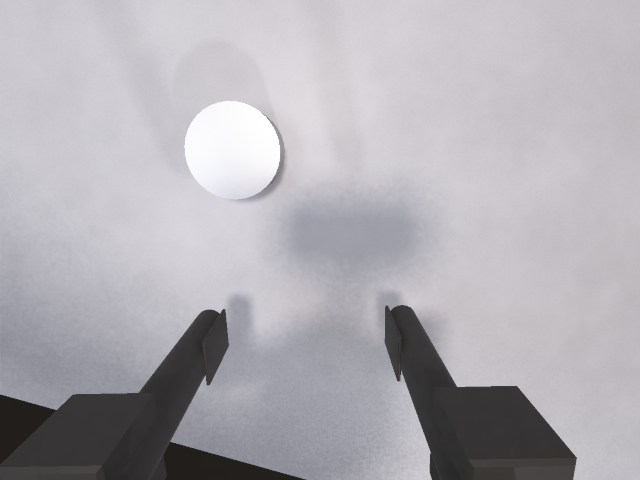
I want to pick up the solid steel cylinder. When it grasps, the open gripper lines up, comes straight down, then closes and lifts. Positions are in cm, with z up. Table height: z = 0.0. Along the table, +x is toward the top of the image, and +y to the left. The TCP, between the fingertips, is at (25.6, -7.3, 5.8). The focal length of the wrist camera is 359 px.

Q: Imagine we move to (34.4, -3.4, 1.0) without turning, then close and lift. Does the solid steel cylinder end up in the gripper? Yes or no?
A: Yes

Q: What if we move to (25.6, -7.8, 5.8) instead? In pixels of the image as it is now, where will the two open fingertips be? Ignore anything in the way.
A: (237, 327) and (395, 324)

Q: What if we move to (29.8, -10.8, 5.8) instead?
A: (301, 239) and (469, 234)

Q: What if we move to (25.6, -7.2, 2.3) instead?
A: (241, 298) and (372, 295)

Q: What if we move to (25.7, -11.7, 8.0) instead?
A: (320, 352) and (502, 348)

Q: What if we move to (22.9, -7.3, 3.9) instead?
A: (239, 355) and (376, 352)

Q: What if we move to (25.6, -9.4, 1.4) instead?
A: (282, 292) and (407, 289)
